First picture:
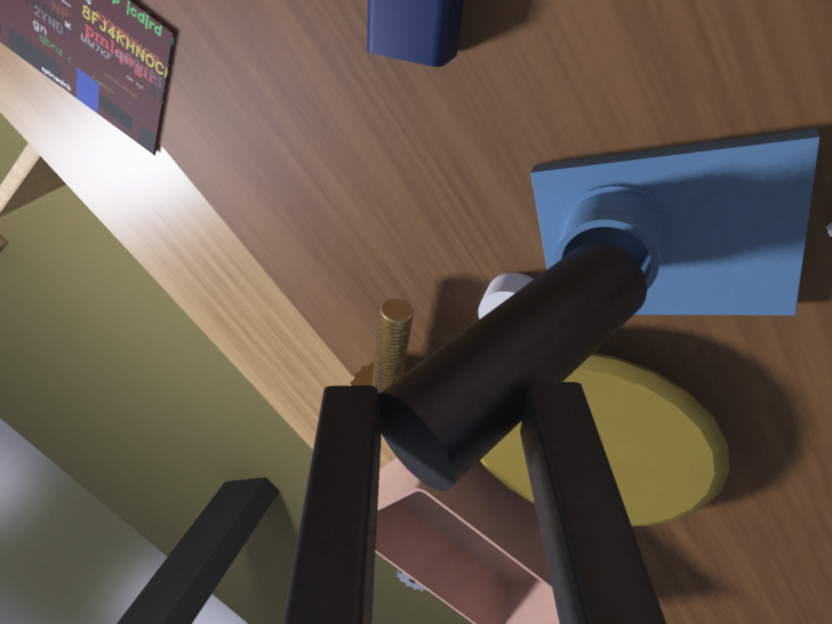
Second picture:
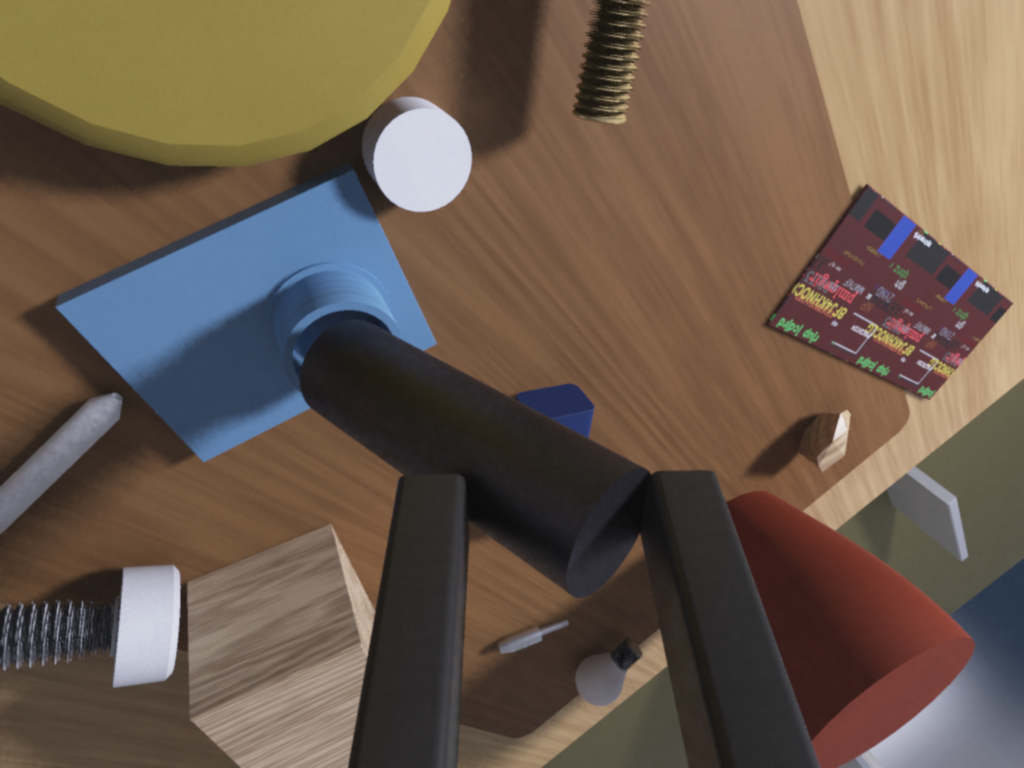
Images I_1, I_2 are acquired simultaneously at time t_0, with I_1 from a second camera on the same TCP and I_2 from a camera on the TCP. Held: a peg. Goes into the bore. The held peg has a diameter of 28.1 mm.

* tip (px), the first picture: [605, 280]
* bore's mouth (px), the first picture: [604, 264]
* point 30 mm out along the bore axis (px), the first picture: [592, 318]
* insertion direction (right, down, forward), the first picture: [0.37, -0.60, 0.71]
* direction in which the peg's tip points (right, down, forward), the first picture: [0.72, -0.48, 0.51]
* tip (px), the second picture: [346, 368]
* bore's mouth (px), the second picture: [345, 355]
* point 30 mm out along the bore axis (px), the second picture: [369, 417]
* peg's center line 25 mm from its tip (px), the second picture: [405, 405]
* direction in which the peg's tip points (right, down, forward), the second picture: [-0.73, -0.37, 0.57]
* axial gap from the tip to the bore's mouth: 8.1 mm
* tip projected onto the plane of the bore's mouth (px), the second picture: [340, 353]
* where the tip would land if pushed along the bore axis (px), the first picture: [607, 267]
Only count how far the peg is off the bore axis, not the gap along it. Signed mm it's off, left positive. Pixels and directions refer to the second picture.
1.1 mm
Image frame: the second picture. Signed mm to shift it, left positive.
-1.1 mm
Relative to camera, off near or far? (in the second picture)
Near
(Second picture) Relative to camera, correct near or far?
Far
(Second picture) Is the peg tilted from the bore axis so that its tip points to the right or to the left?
left
